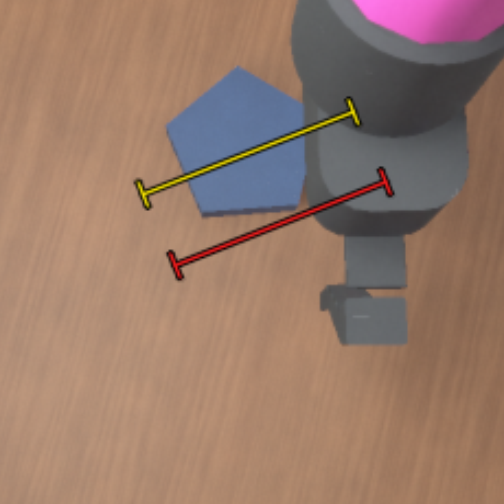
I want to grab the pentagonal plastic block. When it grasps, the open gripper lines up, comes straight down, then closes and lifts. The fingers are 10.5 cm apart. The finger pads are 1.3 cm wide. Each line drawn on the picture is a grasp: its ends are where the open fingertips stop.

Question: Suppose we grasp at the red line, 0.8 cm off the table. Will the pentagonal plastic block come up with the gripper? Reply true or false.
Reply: false
